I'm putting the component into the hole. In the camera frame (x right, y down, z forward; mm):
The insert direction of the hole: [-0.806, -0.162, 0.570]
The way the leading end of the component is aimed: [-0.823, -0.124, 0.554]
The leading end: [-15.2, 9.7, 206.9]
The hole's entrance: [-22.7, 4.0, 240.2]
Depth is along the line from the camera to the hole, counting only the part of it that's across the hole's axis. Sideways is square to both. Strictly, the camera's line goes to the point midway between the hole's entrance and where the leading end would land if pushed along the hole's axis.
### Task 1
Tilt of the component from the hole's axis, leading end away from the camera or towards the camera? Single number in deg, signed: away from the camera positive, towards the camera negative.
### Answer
-1
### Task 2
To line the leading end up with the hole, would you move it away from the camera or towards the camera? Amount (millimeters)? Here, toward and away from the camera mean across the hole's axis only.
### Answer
Away, 22.3 mm
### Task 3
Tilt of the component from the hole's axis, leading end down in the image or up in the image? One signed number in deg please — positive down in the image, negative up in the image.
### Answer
2
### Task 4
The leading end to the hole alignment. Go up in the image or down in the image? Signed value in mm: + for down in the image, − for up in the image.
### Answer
-5.4
